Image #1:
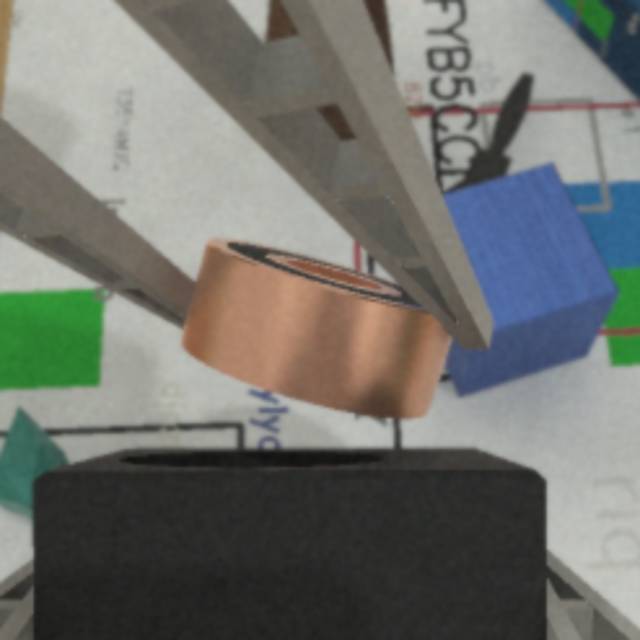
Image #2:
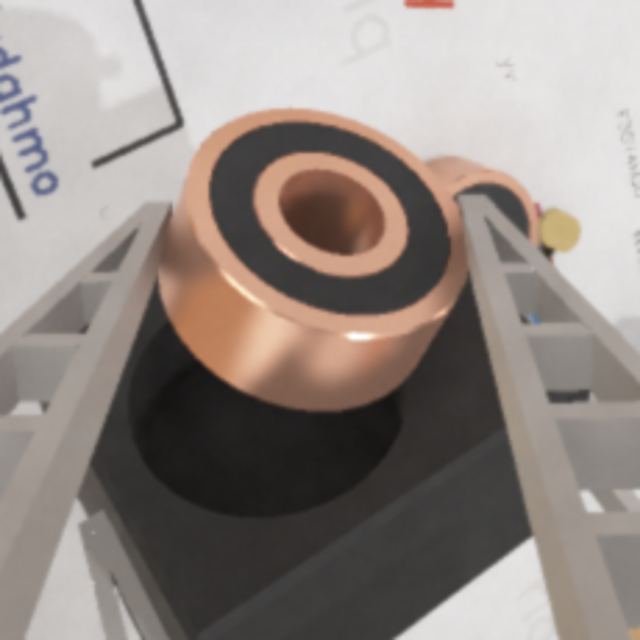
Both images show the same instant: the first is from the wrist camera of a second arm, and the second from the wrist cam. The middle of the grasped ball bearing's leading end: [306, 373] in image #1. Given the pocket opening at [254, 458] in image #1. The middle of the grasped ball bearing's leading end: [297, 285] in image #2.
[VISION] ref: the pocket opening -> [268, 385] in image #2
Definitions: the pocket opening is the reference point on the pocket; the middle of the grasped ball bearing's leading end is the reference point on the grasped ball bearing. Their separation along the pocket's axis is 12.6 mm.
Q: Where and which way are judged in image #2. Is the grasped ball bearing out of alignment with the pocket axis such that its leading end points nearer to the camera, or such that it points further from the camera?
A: Further

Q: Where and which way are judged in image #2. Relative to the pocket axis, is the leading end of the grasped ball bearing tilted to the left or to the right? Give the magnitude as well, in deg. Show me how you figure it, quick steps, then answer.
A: Leading end at [297, 285]
10 mm back along its center line: [319, 238]
If it were straight, that would be at [293, 234]
The difference has a component of 25.7 px to the right
At about 7.56 px/mm, that's 25.7 / 7.56 = 3.4 mm
Its back end leans asin(3.4 / 10) = 20° that way, so its leading end points to the left
So: 20° left

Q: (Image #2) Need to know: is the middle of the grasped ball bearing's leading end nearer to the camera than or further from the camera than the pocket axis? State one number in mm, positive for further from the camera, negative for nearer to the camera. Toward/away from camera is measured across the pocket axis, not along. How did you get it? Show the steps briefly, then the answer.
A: Image #2: leading end at [297, 285], pocket at [268, 385]
Image #1: leading end at [306, 373], pocket at [254, 458]
Let g be the gap along the axis, d the offset away from image #2's camera, and s the offset to the right in image #2
s ≈ 5.2 mm
In image #2 it looks 12.6 mm out along the axis: 0.59 g + 0.81 d - 0.02 s = 12.6
In image #1 it looks 12.8 mm out along the axis: 1.0 g + 0.05 d - 0.03 s = 12.8
Solving: g = 12.6 mm, d = 6.5 mm
So: 6.5
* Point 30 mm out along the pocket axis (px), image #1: [253, 255]
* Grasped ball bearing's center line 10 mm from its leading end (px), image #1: [324, 310]
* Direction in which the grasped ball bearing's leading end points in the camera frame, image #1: [-0.28, 0.94, 0.20]
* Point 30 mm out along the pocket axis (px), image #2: [252, 236]
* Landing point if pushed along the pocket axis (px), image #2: [301, 343]
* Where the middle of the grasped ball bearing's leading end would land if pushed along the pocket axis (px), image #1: [306, 456]

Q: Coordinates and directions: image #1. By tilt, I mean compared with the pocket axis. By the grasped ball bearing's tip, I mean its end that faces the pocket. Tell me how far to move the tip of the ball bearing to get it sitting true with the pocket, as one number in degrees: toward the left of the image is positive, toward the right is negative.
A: -15°

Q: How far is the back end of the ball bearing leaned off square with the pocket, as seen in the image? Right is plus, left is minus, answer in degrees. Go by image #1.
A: 15°

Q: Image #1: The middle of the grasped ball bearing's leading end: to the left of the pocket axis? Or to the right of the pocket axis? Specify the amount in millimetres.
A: 7.8 mm right

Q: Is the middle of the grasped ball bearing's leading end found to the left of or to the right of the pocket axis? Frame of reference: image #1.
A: Right
